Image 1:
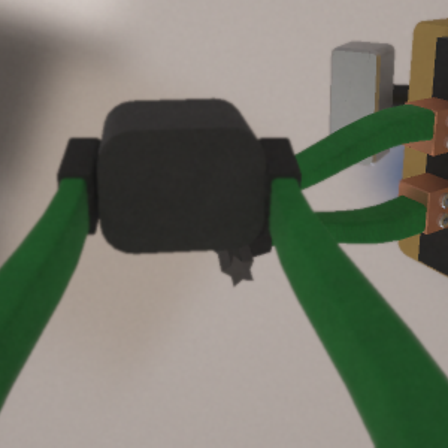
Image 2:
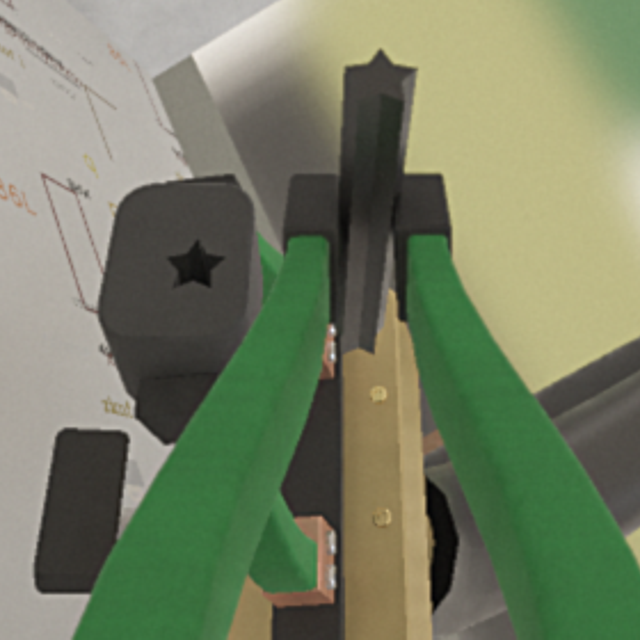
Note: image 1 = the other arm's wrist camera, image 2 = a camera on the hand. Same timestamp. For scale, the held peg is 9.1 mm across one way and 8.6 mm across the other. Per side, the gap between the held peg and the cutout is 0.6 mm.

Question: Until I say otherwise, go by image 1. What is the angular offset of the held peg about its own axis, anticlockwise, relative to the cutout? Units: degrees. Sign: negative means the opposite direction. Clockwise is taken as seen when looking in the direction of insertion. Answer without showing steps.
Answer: 0
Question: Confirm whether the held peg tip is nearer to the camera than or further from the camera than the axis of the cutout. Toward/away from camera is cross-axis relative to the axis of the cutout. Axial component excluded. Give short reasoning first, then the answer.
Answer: Image 1: tip at (239, 271), cutout at (183, 163)
Image 2: tip at (358, 334), cutout at (194, 265)
Let g be the gap along the axis, d the offset away from image 1's camera, and s the offset to the right in image 1
s ≈ 5.9 mm
In image 1 it looks -30.5 mm out along the axis: 0.33 g - 0.94 d + 0.05 s = -30.5
In image 2 it looks -18.5 mm out along the axis: 0.54 g - 0.44 d - 0.72 s = -18.5
Solving: g = 0.4 mm, d = 32.9 mm
Final answer: further
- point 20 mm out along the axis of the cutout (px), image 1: (178, 140)
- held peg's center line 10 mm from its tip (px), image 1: (234, 254)
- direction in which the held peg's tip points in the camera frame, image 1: [0.03, 0.19, -0.98]
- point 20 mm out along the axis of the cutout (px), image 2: (181, 203)
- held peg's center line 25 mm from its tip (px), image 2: (364, 263)
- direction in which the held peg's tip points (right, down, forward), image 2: [-0.06, 0.63, 0.77]
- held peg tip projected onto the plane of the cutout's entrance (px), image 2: (358, 335)
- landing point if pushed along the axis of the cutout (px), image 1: (239, 272)
